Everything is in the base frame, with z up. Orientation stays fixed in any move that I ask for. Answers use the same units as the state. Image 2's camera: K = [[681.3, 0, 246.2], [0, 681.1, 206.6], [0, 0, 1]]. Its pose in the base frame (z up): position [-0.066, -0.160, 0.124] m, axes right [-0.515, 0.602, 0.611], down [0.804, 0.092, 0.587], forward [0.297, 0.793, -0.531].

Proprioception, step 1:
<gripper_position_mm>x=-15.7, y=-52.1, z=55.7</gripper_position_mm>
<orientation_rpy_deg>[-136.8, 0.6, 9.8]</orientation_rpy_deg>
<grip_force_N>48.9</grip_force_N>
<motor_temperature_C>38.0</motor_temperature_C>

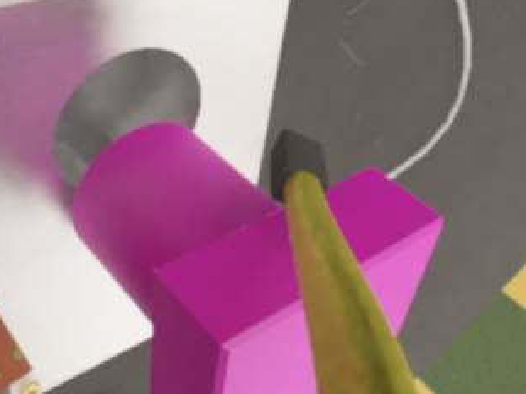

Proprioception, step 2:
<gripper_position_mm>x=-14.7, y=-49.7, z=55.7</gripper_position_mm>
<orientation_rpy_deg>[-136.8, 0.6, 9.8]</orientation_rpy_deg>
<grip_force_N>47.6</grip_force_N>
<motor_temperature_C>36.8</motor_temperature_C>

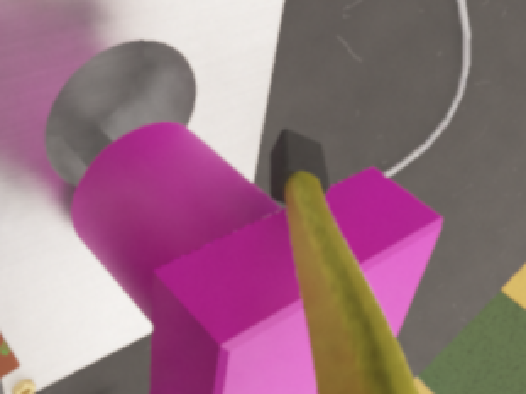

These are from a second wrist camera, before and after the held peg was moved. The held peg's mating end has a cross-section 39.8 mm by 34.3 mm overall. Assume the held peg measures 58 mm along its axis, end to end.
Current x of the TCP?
-14.7 mm

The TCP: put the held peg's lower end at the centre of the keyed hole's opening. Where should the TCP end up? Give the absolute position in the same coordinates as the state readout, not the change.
x=-29.0, y=-61.6, z=54.2

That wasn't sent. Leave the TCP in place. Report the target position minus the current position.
x=0.0, y=0.0, z=0.0
